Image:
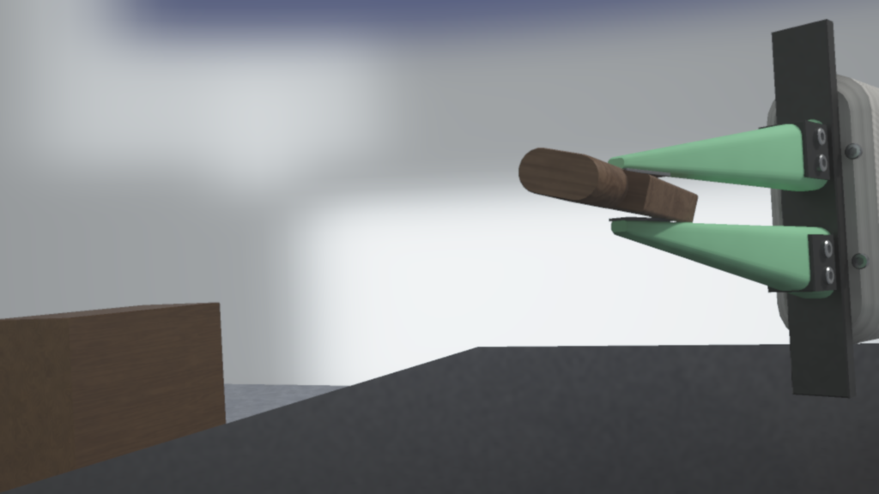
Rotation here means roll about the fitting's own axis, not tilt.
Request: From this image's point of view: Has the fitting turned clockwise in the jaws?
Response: yes
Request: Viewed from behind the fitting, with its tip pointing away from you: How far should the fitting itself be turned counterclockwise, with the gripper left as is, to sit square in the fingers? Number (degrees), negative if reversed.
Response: -15
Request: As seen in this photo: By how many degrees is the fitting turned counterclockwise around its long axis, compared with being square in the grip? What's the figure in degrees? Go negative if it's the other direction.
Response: -15
